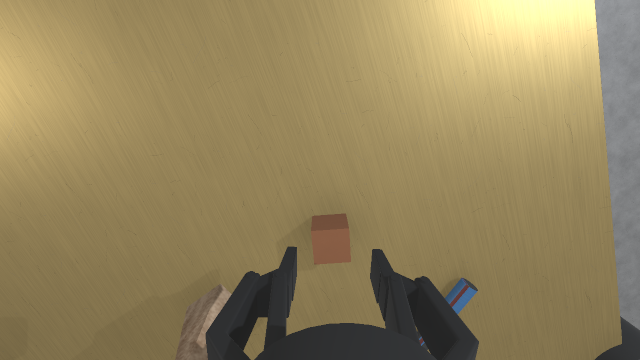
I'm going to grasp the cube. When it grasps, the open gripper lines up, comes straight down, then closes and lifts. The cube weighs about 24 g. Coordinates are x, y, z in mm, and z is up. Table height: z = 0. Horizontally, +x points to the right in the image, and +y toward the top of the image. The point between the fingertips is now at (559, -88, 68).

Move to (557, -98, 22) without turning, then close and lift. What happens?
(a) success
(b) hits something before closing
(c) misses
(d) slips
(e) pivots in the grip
a

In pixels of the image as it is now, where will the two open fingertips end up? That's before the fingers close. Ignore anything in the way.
(300, 240) and (358, 241)

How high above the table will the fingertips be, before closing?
22 mm
